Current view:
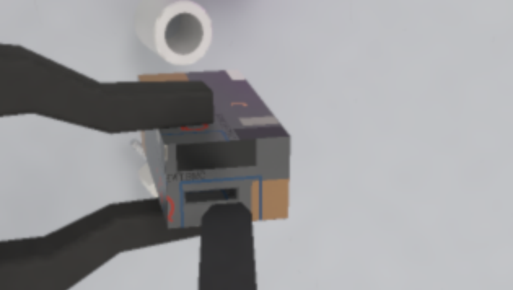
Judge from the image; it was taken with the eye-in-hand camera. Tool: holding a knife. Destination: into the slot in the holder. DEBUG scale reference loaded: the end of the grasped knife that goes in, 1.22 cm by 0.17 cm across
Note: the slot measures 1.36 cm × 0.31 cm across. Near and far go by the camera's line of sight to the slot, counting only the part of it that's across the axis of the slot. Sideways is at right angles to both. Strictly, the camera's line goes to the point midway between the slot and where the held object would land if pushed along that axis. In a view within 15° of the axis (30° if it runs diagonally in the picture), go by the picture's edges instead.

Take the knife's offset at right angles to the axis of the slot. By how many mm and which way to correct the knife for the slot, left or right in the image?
2.7 mm left
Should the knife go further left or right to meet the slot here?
left
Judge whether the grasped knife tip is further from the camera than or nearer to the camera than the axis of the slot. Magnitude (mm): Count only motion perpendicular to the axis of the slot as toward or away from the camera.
Nearer, 0.2 mm
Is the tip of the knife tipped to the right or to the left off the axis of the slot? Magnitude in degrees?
Right, 9.9°
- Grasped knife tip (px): [226, 204]
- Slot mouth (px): [211, 196]
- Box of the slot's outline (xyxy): [185, 188, 237, 204]
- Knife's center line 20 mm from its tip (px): [227, 239]
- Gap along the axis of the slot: 8.9 mm
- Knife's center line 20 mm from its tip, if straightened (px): [243, 238]
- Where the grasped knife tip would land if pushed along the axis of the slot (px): [220, 191]
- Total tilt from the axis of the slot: 10.6°
